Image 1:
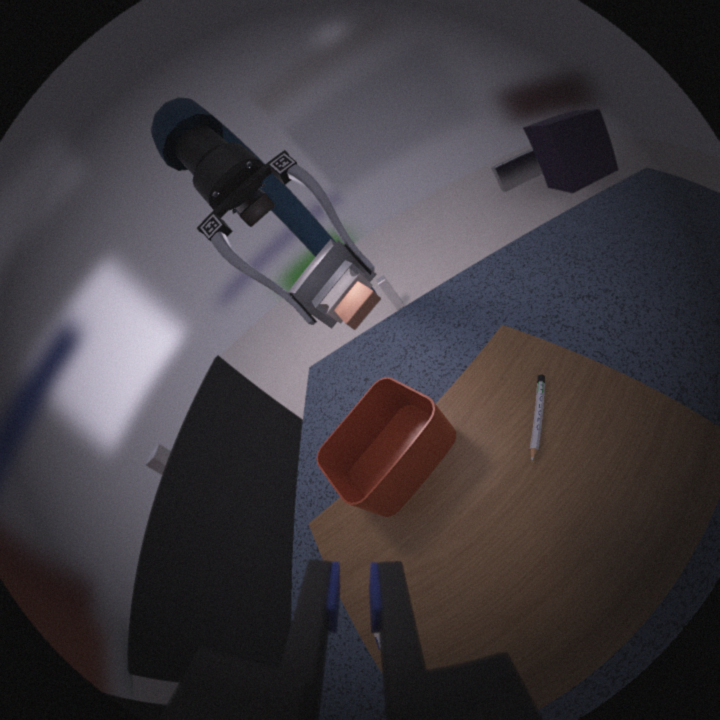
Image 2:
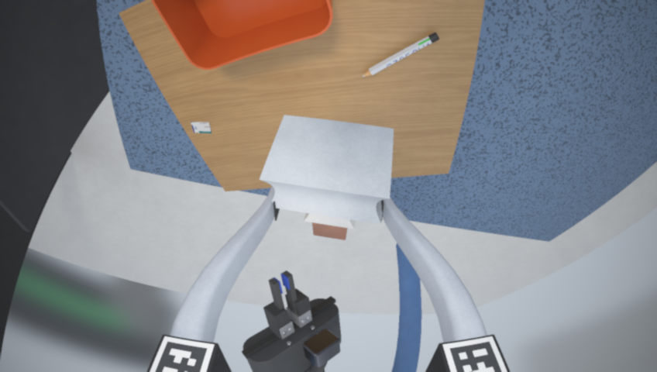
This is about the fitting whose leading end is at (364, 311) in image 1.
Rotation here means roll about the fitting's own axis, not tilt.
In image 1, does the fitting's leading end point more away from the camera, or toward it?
toward
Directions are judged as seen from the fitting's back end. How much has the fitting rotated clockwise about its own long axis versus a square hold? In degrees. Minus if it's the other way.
10.0
